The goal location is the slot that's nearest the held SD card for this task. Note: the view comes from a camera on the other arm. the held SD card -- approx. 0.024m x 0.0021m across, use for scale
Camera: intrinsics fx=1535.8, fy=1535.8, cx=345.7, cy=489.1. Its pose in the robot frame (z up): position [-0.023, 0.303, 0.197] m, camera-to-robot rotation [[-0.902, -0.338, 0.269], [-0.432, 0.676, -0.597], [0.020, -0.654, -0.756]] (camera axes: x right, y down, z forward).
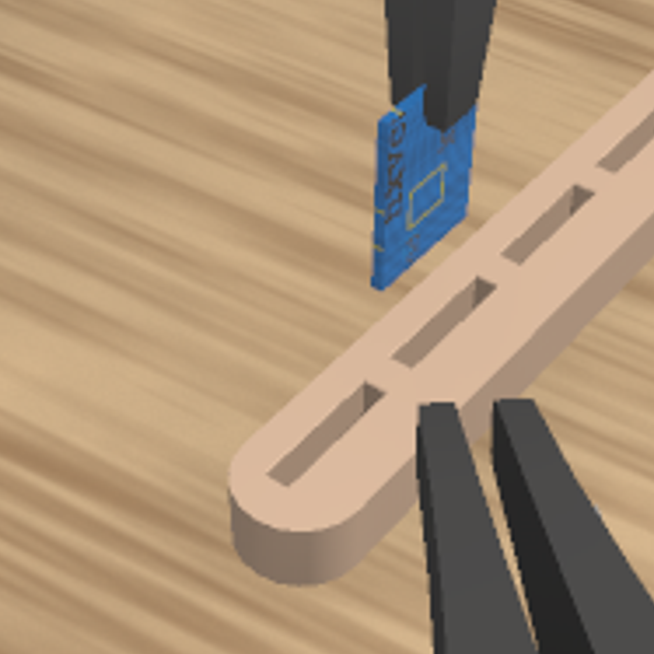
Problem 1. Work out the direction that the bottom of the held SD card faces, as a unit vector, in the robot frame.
[0.00, 0.00, -1.00]
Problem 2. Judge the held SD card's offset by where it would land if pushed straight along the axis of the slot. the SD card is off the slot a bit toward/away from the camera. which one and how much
toward, 4.9 mm
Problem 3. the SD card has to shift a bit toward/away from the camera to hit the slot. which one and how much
away, 4.9 mm
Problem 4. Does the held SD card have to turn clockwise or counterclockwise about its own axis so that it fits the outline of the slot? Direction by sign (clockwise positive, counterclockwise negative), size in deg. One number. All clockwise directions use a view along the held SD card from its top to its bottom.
0
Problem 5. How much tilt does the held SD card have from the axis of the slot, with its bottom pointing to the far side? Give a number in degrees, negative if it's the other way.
0
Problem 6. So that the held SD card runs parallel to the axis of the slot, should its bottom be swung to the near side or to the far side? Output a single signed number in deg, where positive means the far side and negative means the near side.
0
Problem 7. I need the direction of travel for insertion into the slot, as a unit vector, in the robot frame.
[0.00, 0.00, -1.00]
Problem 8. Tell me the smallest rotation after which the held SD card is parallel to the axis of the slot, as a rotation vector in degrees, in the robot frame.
[0, 0, 0]
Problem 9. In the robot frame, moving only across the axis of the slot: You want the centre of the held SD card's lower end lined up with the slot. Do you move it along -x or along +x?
-x
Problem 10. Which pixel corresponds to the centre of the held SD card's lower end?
(419,251)
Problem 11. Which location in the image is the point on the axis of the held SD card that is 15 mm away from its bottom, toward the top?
(425,177)
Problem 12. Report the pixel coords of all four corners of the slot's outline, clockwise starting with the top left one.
(390,356), (476,275), (497,285), (411,367)
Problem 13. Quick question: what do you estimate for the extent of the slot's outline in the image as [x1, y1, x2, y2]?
[390, 275, 497, 367]
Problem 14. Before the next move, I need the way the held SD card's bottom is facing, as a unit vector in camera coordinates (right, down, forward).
[-0.02, 0.66, 0.75]
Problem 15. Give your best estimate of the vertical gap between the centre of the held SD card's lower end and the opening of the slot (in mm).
19.1 mm
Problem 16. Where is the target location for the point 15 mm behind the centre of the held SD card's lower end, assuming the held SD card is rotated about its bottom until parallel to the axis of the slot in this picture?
(425,177)
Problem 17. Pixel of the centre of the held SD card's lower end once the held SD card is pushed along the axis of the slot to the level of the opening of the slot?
(413,337)
